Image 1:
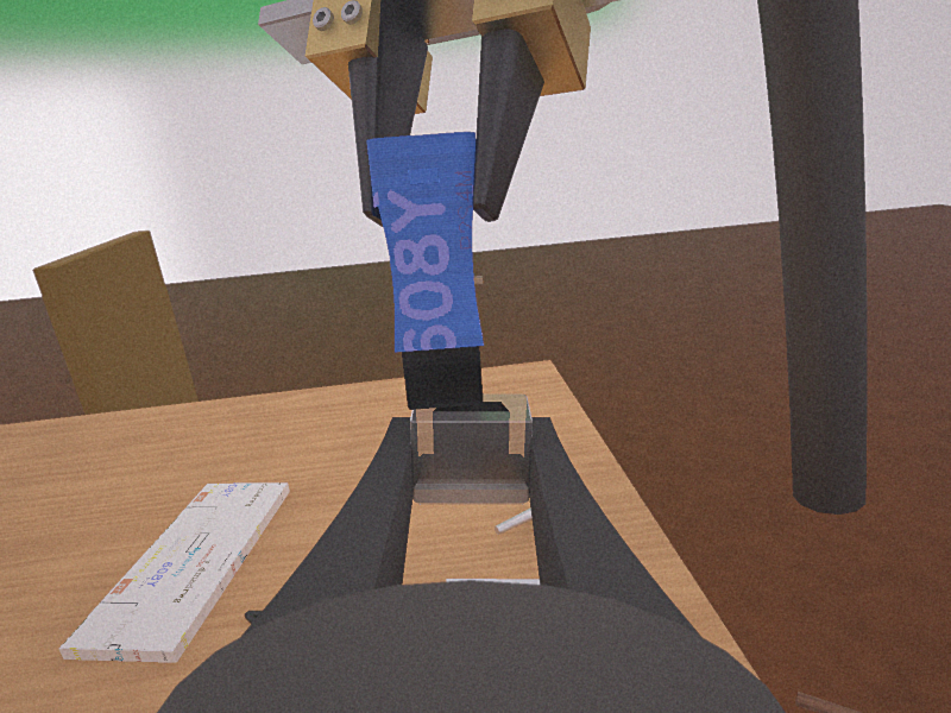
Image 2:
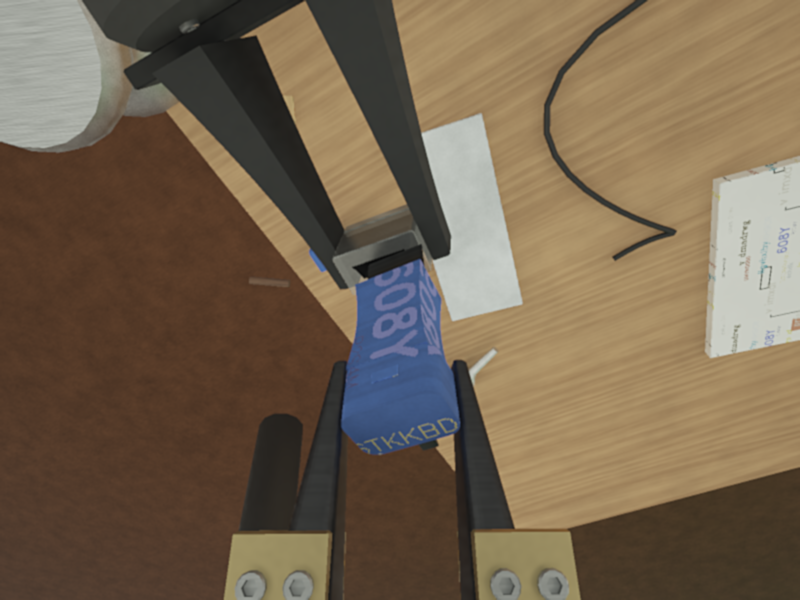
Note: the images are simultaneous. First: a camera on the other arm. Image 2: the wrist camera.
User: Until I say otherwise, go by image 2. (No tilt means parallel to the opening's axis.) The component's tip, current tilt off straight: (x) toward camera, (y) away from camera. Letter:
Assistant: x
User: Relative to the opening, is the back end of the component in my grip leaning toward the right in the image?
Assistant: Yes
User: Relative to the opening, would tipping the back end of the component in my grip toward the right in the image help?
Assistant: No
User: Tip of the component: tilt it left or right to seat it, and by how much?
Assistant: Right by 7°
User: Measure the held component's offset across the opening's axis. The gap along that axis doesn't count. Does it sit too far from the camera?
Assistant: No.
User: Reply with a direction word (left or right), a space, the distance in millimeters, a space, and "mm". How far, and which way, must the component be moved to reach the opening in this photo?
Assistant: left 5.1 mm
